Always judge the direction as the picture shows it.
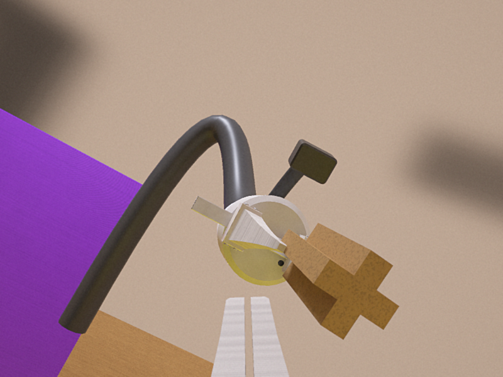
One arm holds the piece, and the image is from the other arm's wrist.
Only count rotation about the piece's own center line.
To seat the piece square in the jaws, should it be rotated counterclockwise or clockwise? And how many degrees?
6° counterclockwise
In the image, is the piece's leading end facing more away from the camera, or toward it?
Toward
